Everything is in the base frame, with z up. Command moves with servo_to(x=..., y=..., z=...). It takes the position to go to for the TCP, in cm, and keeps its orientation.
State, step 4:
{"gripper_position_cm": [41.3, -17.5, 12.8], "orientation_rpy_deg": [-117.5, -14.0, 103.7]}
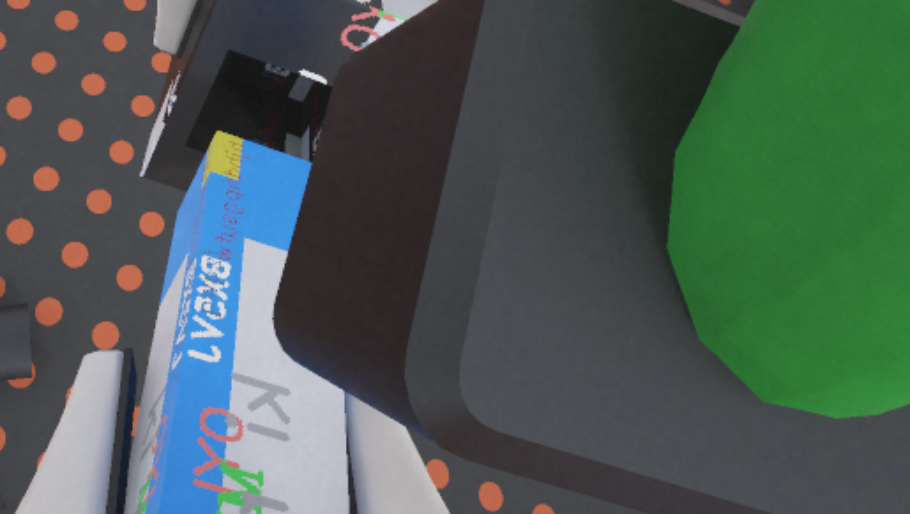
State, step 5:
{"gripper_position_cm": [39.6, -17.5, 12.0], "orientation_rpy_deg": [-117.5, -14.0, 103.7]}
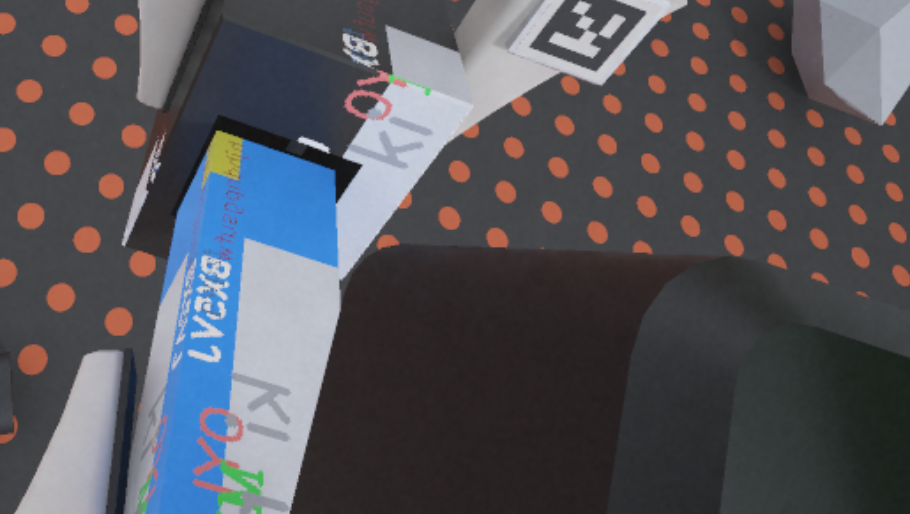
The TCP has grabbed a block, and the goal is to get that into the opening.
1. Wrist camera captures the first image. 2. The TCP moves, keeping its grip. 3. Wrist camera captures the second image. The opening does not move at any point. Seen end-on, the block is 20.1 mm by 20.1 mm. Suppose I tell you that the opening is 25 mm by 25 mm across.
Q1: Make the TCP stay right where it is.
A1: servo_to(x=39.6, y=-17.5, z=12.0)
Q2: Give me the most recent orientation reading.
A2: [-117.5, -14.0, 103.7]
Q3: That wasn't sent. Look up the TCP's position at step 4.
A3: [41.3, -17.5, 12.8]
